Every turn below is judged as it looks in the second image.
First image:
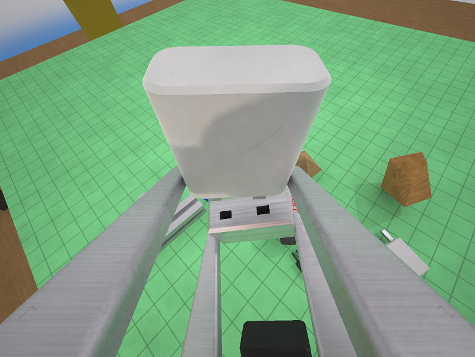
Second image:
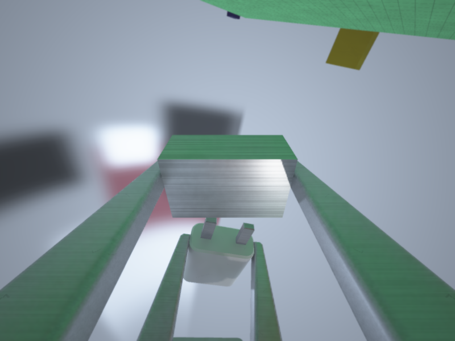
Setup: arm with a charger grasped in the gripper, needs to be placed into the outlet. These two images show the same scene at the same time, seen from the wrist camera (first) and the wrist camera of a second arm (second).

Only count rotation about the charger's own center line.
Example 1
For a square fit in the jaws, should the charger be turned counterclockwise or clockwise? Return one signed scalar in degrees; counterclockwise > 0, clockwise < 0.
2.7
